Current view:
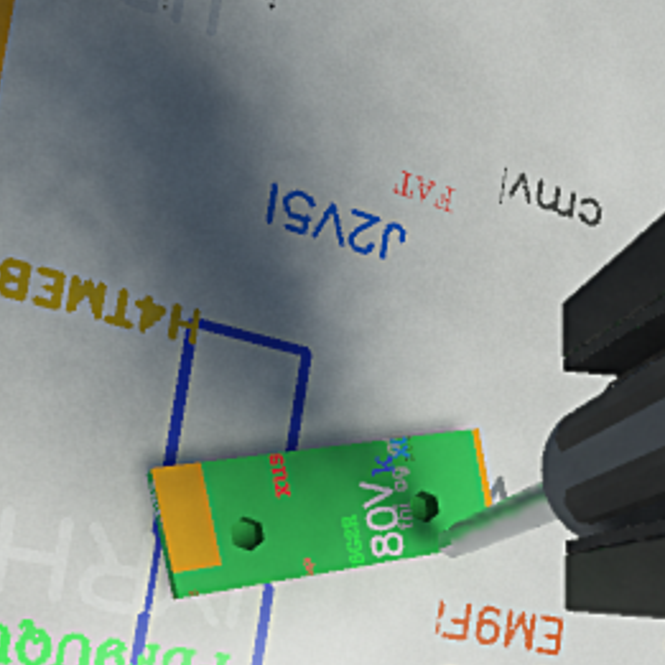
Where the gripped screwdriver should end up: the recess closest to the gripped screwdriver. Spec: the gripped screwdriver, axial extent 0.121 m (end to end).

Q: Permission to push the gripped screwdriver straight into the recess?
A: No. Tilt the gripped screwdriver's back end 4.2° down in the image and 2.6° away from the camera, pivoting on its leading end. Roll it 11.0° counterclockwise, as seen from its back end. Move the gripped screwdriver 8.4 mm up in the image. Then slide it straight in.
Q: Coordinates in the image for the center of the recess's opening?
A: [424, 506]
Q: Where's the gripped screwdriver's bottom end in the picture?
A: [451, 542]
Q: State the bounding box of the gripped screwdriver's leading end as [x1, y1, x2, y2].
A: [437, 527, 465, 557]
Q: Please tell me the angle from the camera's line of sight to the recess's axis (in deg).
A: 19.1
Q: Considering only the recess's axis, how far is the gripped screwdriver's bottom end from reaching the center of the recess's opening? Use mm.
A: 10.9 mm
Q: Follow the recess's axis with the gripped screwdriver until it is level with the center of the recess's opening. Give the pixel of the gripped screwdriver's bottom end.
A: [433, 545]
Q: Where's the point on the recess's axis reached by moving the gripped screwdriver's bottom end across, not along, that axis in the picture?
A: [441, 501]
